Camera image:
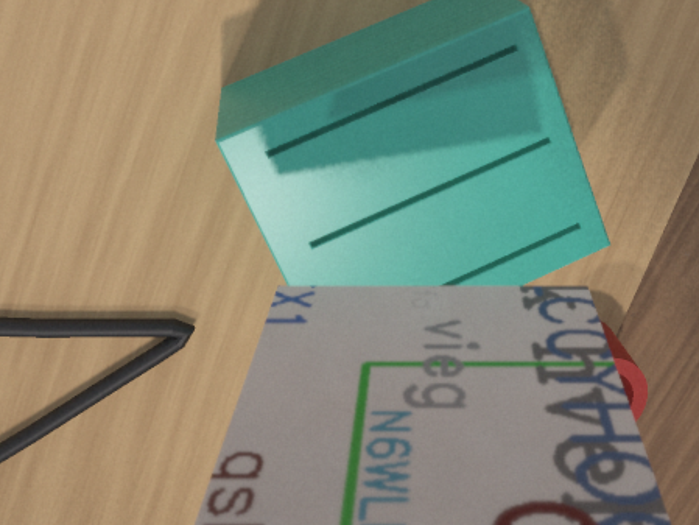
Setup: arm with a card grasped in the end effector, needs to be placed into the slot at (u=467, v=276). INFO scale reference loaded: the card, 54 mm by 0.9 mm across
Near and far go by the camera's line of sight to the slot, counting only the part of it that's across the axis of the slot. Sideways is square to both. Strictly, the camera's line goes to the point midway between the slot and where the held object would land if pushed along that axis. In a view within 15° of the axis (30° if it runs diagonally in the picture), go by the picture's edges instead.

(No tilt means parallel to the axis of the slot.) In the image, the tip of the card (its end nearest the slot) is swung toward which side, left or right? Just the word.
right
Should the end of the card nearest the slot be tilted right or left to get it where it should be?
left
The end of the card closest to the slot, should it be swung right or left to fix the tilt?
It should be swung left.
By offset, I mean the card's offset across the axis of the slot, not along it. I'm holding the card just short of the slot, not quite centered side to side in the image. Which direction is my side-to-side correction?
Rightward.
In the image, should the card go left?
No
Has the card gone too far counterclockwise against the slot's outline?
No
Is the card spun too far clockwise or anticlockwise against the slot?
clockwise
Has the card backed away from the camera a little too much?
No
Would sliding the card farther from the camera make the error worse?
No
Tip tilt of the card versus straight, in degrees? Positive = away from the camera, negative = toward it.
+5.0°
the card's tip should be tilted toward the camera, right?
yes
